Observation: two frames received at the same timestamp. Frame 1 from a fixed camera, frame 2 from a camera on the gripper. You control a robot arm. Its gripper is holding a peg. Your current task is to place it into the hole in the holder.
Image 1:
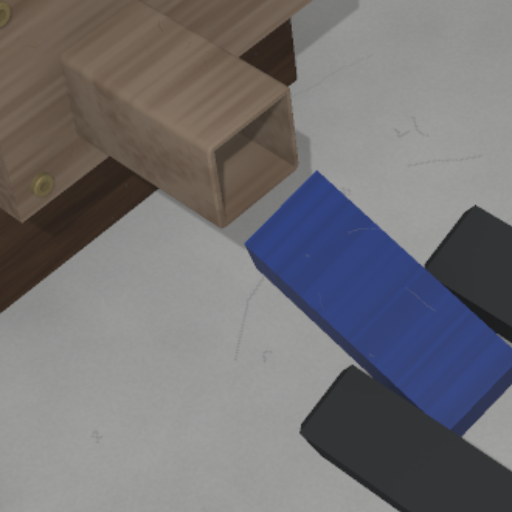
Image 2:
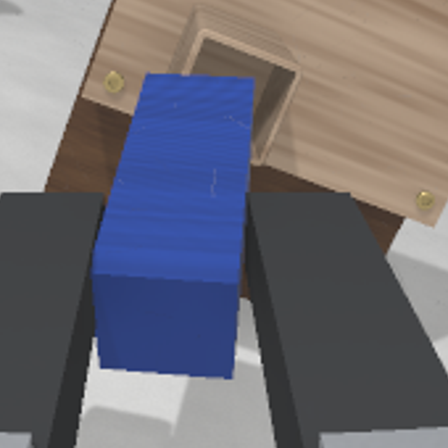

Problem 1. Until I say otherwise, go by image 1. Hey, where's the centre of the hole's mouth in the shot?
x=255, y=159
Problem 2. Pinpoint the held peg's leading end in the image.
x=285, y=220
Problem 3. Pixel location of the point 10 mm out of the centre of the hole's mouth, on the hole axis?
x=300, y=187
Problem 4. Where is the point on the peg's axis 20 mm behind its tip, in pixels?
x=376, y=304
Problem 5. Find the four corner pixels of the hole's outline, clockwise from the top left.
x=214, y=151, x=286, y=94, x=295, y=166, x=225, y=223
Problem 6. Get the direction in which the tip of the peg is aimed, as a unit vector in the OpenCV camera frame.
[-0.71, -0.67, 0.23]
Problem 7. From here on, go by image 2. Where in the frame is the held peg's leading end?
x=200, y=120
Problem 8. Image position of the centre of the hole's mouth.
x=232, y=99
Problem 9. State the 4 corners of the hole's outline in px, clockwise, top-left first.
x=204, y=36, x=297, y=72, x=258, y=160, x=168, y=127
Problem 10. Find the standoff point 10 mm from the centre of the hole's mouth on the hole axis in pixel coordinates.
x=236, y=115
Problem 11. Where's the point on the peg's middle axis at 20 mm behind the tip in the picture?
x=186, y=202
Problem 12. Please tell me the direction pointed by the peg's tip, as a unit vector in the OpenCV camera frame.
[0.12, -0.60, 0.79]
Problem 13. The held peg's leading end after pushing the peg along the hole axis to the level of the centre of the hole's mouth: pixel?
x=198, y=102
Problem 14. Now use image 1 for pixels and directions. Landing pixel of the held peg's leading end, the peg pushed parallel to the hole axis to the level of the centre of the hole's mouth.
x=235, y=188
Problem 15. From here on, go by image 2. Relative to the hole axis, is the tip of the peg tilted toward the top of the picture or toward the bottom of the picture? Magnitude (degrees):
17° up
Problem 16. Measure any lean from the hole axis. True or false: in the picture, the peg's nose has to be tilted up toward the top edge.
False
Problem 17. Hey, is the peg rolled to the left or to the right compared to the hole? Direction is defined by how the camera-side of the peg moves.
Left
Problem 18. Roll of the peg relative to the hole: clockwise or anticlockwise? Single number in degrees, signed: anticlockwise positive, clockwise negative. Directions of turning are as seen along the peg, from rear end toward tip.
21
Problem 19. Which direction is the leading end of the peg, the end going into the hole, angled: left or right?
right
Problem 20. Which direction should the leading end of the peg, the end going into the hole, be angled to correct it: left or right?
left
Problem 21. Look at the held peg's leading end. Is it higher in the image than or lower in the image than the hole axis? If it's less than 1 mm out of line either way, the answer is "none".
none
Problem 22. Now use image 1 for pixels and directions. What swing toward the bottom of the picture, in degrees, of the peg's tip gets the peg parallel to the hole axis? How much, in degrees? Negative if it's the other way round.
10
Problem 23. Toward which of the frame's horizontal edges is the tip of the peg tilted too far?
Toward the top edge
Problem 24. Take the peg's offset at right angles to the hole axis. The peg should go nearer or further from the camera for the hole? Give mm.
Further, 0.7 mm.
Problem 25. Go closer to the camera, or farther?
Farther.
